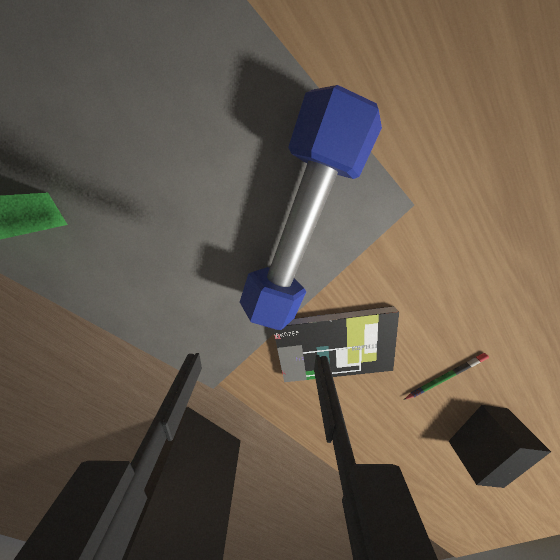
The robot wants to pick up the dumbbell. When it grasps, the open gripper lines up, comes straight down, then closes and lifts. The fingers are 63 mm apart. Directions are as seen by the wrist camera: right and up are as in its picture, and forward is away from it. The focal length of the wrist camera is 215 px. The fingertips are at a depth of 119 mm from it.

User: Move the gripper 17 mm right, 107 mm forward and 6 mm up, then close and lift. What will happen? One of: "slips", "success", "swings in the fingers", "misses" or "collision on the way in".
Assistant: slips

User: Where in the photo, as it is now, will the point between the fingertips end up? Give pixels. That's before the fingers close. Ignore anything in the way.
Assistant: [284, 317]
